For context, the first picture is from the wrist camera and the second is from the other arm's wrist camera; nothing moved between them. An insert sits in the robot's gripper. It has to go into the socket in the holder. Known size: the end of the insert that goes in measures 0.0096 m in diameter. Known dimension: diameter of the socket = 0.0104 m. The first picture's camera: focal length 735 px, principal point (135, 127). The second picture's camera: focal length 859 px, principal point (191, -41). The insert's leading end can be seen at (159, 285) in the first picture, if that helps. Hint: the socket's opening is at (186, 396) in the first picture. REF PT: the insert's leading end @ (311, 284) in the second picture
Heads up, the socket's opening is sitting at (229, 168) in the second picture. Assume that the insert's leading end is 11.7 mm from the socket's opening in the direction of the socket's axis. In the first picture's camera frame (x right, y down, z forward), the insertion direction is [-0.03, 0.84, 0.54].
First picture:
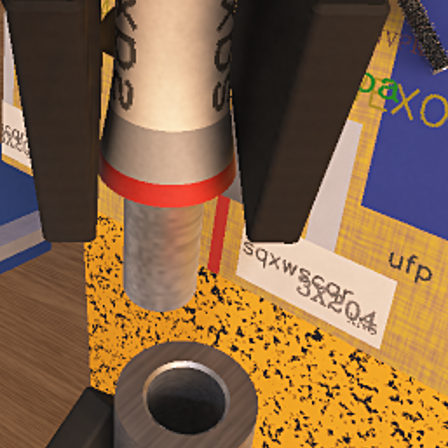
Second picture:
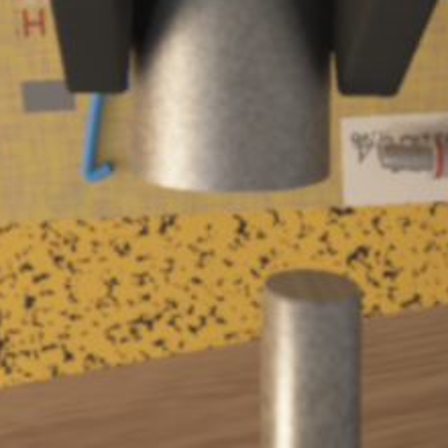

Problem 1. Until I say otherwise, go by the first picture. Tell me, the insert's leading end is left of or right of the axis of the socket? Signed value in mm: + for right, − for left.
-5
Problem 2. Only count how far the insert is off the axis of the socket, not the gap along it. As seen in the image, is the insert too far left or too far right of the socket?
Too far left
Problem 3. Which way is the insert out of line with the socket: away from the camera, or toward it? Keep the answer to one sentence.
It is out of line away from the camera.
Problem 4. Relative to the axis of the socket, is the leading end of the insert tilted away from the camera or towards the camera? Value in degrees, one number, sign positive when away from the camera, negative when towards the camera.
0
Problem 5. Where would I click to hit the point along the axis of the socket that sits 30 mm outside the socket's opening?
(203, 216)
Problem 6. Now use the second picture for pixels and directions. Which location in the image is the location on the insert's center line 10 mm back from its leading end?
(310, 389)
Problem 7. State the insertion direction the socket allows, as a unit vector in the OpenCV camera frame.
[0.01, -1.00, 0.03]
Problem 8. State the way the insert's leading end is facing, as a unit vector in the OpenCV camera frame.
[0.01, -1.00, 0.03]
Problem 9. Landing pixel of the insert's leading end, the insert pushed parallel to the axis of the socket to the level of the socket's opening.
(312, 162)
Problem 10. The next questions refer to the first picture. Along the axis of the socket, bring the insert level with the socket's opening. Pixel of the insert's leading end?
(155, 346)
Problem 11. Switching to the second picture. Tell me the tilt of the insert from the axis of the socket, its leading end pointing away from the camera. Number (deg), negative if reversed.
0
